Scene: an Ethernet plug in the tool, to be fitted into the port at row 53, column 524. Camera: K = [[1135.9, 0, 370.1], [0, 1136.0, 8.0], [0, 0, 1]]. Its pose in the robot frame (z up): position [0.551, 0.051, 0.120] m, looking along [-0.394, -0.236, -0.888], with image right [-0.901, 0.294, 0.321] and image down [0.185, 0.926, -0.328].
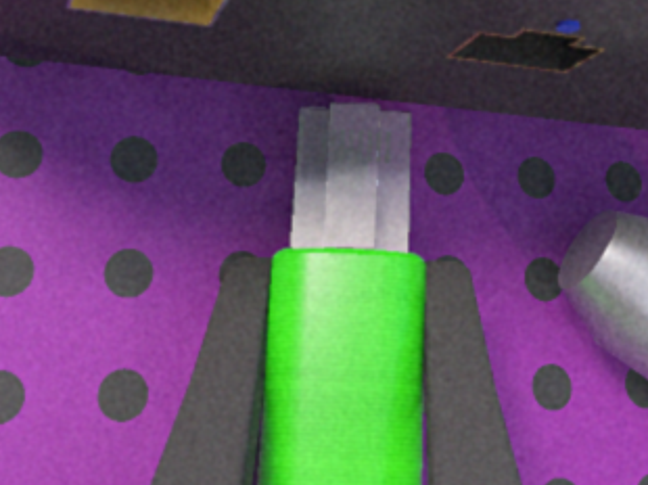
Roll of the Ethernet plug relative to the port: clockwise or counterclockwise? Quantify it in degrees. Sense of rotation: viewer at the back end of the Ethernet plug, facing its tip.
Counterclockwise, 19°
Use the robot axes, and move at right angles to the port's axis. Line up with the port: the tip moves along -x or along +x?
-x
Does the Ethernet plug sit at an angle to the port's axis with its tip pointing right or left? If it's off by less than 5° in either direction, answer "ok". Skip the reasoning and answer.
ok
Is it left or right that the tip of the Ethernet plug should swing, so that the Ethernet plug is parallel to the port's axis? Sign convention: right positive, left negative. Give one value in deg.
-1
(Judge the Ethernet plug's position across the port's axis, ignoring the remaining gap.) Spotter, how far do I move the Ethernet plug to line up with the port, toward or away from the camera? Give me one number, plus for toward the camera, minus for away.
+14.2 mm
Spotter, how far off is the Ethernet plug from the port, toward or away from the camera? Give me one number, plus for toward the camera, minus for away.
-14.2 mm
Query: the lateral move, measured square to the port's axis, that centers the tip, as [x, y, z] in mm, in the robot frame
[-9.9, 3.5, 19.5]
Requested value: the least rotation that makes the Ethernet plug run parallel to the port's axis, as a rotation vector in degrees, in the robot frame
[-1, 0, 1]
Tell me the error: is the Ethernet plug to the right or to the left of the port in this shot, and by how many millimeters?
To the left, 16.9 millimeters
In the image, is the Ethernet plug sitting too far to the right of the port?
No
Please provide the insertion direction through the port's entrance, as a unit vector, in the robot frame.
[-0.33, -0.94, 0.00]
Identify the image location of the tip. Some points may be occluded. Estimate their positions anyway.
(356, 117)
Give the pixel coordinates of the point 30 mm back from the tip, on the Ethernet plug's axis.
(343, 414)
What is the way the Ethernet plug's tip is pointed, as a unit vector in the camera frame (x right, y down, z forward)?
[0.04, -0.93, 0.37]
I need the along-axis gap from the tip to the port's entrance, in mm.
2.6 mm
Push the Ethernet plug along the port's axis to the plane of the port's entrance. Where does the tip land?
(356, 94)
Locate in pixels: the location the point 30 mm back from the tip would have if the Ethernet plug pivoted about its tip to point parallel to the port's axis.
(348, 415)
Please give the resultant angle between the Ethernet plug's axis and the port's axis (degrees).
1°
